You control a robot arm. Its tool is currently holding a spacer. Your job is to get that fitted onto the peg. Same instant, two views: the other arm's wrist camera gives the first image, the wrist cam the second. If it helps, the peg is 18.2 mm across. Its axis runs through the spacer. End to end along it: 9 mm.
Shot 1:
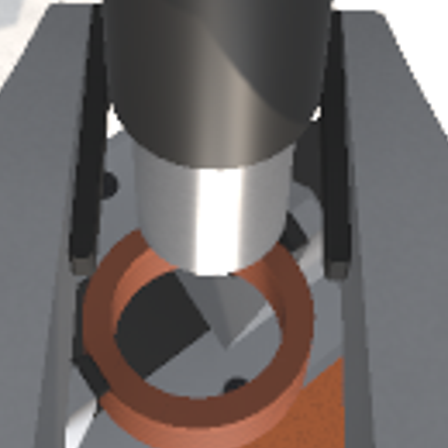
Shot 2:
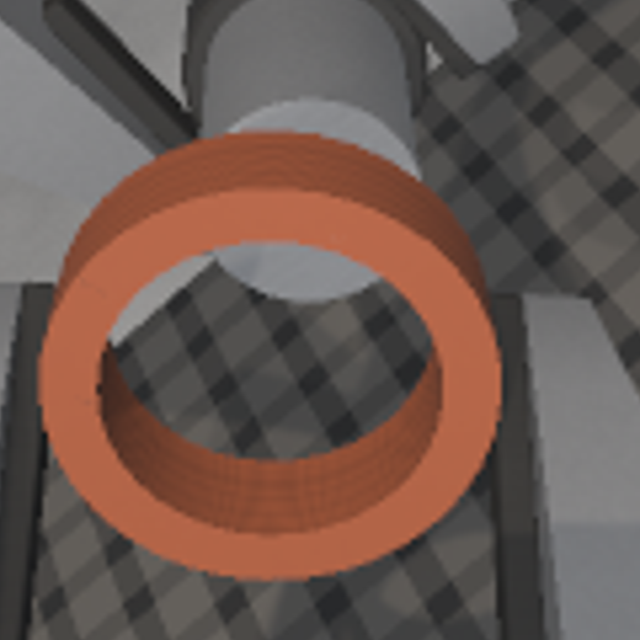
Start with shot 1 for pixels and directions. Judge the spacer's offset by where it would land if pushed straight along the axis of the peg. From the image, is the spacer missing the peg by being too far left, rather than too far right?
Yes
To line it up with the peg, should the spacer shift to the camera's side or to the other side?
the other side
